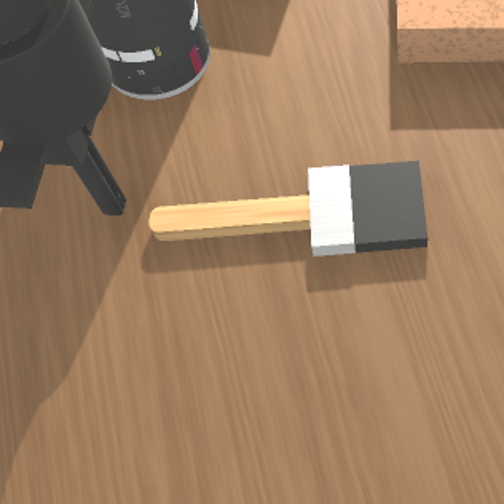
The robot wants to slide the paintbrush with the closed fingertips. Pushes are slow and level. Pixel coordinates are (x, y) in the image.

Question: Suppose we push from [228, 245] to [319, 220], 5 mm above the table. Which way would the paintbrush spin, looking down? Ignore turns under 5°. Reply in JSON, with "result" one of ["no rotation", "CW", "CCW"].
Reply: {"result": "no rotation"}
